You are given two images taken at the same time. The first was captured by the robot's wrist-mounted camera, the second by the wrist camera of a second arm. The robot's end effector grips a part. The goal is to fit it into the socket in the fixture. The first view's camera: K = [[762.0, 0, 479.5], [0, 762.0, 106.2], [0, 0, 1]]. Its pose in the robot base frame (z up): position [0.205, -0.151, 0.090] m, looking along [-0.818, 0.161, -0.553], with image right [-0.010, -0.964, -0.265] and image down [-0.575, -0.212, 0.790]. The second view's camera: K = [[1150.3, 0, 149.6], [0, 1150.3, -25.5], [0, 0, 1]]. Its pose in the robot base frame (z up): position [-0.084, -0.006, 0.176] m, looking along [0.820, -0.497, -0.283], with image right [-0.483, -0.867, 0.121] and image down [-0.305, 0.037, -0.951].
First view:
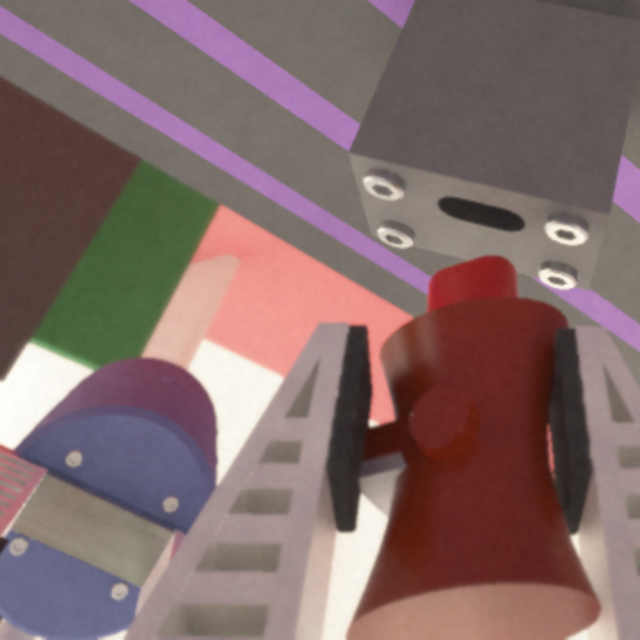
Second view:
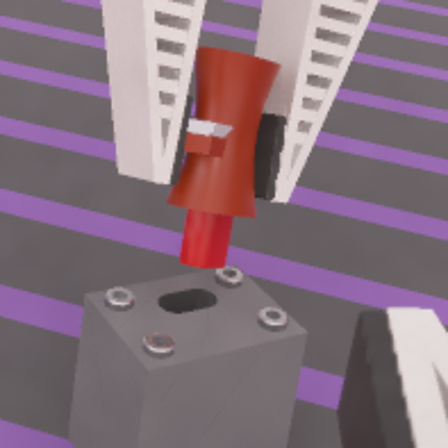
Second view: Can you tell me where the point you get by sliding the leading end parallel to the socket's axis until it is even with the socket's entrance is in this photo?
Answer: (196, 303)

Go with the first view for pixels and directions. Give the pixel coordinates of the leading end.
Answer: (472, 276)

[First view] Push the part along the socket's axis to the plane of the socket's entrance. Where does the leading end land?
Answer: (488, 220)

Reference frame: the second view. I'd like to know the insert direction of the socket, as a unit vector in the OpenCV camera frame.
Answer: [-0.12, 0.95, 0.28]

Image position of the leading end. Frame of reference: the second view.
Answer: (201, 265)

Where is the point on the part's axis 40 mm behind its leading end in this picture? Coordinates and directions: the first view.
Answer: (471, 562)

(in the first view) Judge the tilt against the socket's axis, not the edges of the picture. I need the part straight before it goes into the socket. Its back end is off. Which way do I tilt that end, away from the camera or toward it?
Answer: Away from the camera.

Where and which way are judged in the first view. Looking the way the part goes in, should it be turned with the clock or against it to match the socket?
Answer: With it

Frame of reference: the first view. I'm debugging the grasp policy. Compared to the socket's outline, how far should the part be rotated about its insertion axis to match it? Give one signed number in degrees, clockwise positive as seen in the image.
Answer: 26°

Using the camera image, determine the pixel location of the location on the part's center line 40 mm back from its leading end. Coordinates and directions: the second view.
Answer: (233, 83)

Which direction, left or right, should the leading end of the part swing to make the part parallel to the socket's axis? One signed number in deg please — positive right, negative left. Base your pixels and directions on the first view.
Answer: 12

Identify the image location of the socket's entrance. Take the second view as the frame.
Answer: (187, 300)

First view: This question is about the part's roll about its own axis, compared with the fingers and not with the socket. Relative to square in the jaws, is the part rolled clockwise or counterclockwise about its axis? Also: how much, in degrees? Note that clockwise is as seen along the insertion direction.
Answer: Counterclockwise, 26°

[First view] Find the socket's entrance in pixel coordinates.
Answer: (481, 214)

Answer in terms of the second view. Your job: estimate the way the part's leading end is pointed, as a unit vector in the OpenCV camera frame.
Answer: [-0.18, 0.97, -0.13]

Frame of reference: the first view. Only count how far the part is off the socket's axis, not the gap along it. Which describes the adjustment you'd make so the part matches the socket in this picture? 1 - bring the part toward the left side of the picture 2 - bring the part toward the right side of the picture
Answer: 1

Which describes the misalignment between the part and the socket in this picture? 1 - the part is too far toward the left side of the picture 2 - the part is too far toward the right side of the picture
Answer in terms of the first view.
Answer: 2

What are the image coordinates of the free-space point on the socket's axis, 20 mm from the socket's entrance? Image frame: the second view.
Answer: (199, 219)

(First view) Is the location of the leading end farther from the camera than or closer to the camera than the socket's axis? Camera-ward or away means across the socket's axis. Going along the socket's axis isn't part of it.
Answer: Farther
